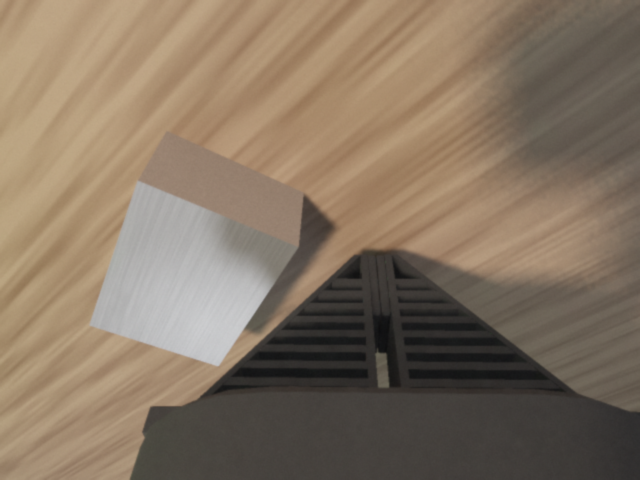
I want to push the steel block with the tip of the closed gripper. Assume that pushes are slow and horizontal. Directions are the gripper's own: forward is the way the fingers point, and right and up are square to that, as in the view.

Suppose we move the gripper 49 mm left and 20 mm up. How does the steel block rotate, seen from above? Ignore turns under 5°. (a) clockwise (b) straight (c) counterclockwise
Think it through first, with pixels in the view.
The push goes from [374, 275] to [177, 214].
In the view, it goes mostly left.
The center of mass is at [195, 259]. Projected to the push's height, it's at [199, 247].
The push's line passes above the center of mass.
Pushing left, above the center of mass, turns it counterclockwise.
Answer: c

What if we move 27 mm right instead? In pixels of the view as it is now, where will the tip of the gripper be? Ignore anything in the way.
[478, 275]
